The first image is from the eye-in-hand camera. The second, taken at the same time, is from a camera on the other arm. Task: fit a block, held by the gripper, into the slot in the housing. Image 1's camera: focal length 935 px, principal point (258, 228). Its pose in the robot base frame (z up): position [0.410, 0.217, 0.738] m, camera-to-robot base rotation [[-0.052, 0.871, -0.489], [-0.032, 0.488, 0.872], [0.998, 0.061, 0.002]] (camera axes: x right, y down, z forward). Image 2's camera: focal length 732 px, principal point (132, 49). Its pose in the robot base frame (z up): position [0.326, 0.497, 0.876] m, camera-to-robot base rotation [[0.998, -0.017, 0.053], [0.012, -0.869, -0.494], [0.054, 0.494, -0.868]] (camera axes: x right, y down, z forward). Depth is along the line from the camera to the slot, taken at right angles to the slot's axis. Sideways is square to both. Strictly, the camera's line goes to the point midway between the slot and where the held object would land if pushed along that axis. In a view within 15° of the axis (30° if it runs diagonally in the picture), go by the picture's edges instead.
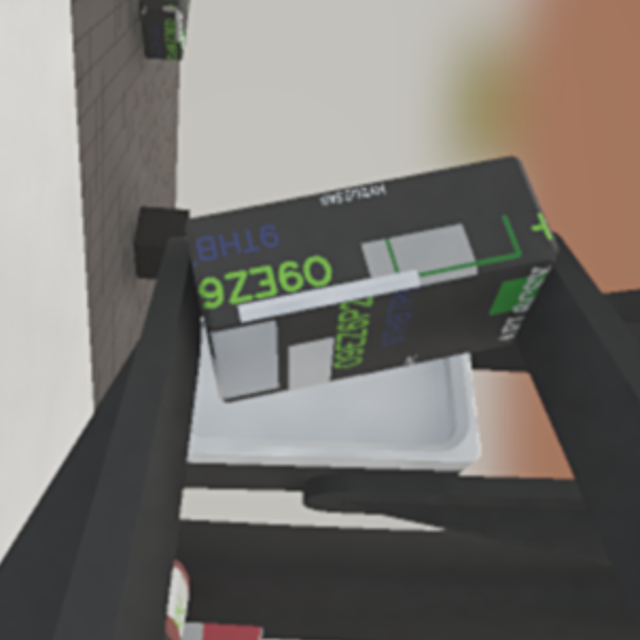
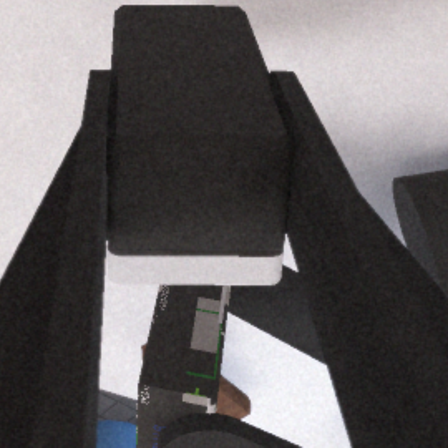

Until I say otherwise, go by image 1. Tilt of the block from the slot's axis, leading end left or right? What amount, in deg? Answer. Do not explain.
Right, 8°
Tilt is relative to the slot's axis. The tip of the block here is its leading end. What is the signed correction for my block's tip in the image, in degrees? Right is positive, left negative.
-8°
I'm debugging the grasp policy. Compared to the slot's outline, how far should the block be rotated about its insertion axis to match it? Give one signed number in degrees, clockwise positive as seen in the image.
12°
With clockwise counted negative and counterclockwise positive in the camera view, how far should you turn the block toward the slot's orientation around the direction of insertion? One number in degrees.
-12°
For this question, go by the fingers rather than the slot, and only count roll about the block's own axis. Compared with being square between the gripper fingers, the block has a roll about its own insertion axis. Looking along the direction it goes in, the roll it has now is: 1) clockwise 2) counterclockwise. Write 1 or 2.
2
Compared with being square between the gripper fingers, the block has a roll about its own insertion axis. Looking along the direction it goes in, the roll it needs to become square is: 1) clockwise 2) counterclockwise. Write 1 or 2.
1
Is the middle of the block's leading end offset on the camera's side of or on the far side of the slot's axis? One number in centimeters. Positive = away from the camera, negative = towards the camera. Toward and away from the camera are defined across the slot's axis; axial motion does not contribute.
-0.3
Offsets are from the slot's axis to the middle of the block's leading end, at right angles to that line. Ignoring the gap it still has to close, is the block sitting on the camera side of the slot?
Yes
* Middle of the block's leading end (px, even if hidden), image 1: (355, 328)
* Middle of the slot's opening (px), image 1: (319, 378)
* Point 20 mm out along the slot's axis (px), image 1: (339, 340)
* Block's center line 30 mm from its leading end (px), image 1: (368, 242)
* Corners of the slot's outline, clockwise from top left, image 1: (181, 316), (449, 328), (462, 442), (176, 433)
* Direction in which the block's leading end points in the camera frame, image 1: [0.03, 0.49, 0.87]
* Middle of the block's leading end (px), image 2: (192, 301)
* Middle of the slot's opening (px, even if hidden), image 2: (183, 184)
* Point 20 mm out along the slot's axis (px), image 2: (180, 257)
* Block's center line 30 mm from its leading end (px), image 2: (185, 376)
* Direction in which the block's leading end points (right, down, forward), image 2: [0.02, -0.84, -0.55]
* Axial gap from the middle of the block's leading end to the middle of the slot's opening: 3.3 cm
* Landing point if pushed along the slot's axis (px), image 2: (198, 183)
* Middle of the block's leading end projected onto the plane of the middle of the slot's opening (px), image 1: (319, 393)
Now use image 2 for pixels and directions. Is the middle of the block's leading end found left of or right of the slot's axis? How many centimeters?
Right, 0.3 cm
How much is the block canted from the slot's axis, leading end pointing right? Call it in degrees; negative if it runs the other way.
1
